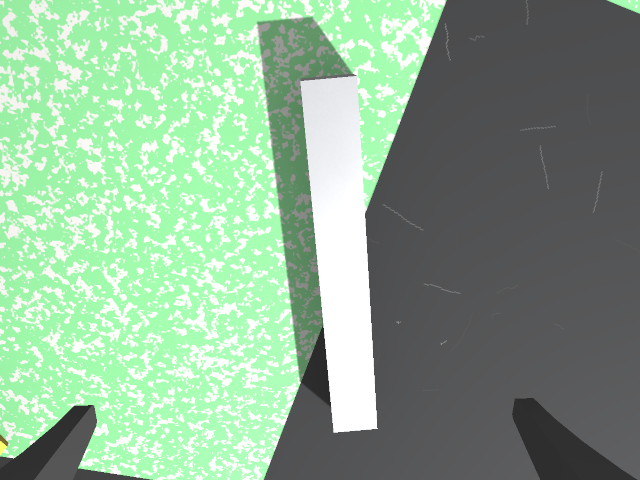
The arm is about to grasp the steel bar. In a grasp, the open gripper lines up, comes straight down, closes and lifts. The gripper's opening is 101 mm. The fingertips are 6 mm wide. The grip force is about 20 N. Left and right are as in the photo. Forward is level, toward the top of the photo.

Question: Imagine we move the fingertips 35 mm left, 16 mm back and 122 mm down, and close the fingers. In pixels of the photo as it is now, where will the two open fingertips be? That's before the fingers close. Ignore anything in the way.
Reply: (123, 269) and (337, 268)

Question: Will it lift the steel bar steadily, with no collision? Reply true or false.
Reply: false

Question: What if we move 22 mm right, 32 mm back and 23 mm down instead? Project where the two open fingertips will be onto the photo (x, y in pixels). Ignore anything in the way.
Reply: (213, 446) and (541, 440)
